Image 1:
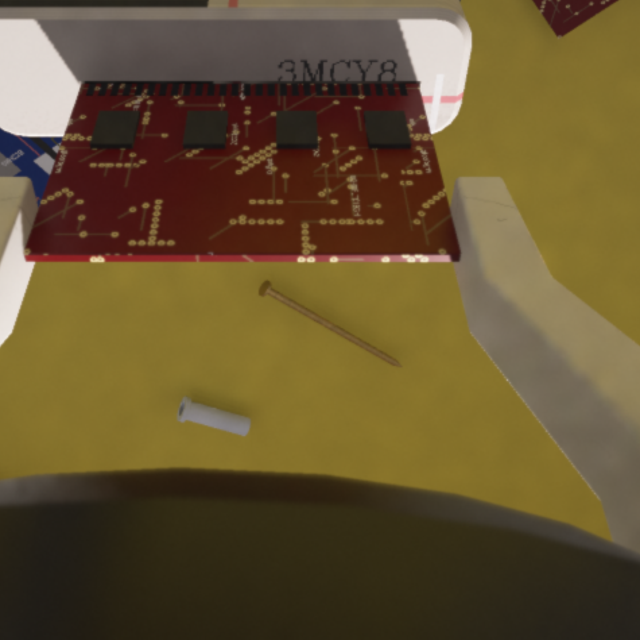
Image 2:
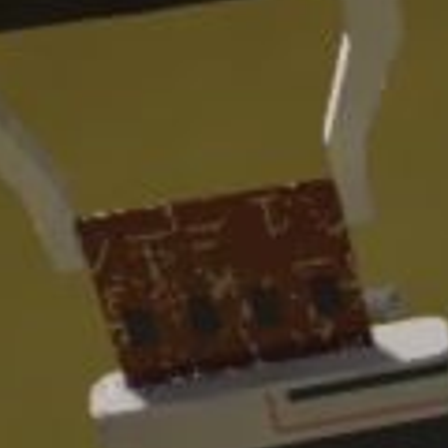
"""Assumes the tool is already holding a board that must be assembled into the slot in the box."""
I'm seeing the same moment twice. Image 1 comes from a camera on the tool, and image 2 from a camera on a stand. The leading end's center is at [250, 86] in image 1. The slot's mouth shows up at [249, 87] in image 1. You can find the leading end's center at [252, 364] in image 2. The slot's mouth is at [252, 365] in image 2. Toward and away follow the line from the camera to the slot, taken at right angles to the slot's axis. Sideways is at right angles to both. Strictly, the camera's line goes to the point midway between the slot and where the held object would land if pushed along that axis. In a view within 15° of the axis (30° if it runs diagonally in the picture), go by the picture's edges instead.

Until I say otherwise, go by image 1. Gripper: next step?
It's lined up and straight, so guide it straight in.
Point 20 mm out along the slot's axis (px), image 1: [246, 157]
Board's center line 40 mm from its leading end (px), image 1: [242, 248]
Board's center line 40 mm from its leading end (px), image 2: [208, 206]
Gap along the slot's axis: 0 mm
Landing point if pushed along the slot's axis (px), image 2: [252, 365]
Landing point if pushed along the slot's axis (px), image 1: [250, 86]
